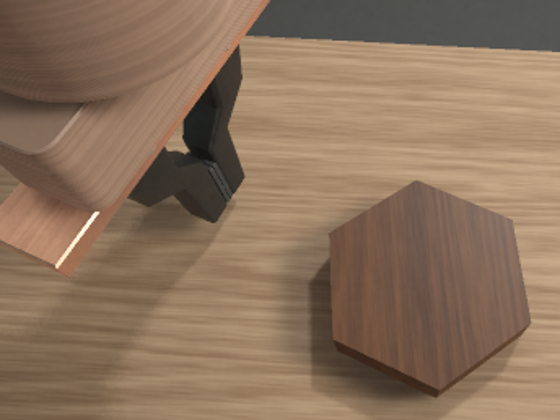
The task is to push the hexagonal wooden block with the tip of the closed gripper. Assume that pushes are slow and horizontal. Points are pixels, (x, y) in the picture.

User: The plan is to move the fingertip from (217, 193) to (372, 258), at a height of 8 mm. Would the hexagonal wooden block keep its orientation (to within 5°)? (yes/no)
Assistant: yes
